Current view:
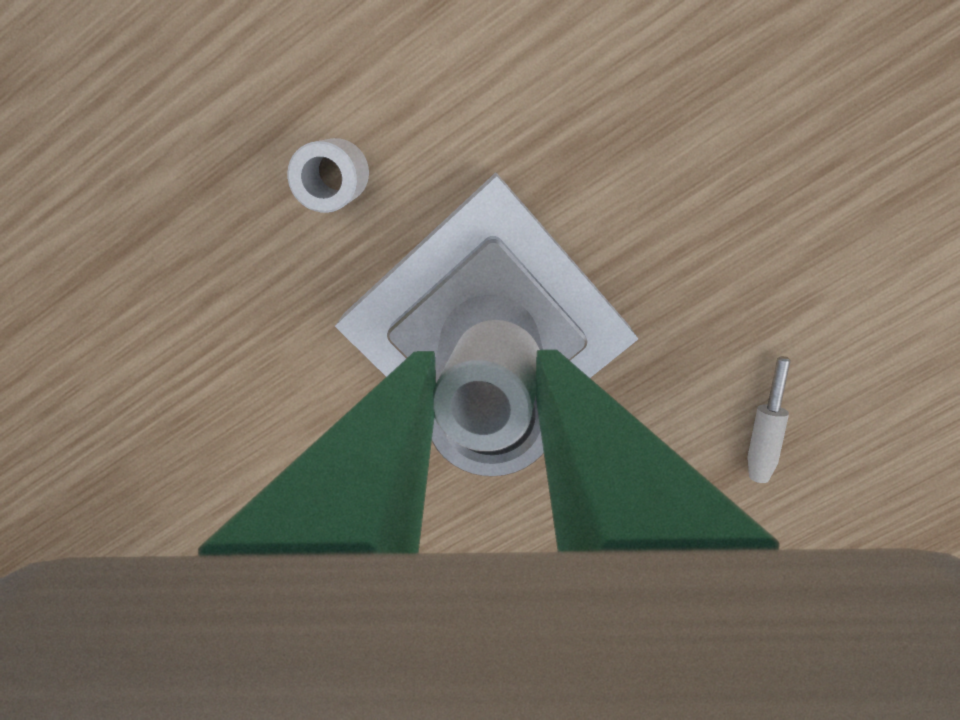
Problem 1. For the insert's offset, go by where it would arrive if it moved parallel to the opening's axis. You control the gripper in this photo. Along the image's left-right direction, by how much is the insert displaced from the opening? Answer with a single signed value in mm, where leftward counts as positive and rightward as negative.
-2 mm

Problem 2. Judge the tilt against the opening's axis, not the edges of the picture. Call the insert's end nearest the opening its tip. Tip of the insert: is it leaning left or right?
Right.

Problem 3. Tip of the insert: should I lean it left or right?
Left.

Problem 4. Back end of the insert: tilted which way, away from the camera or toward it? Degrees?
Away from the camera, 3°

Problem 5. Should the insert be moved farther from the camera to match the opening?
Yes

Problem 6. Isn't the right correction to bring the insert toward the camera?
No

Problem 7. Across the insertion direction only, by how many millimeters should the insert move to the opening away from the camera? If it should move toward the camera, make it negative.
+14 mm
